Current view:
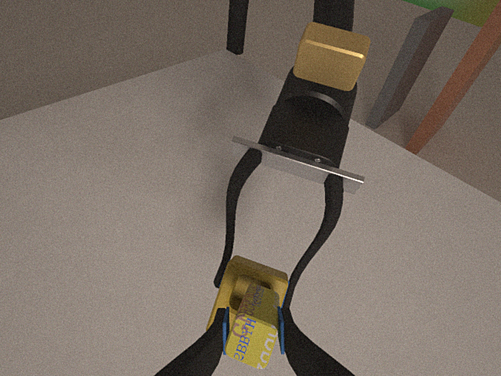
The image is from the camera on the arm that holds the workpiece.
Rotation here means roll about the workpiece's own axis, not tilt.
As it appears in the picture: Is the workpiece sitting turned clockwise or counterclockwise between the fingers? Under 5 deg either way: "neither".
clockwise
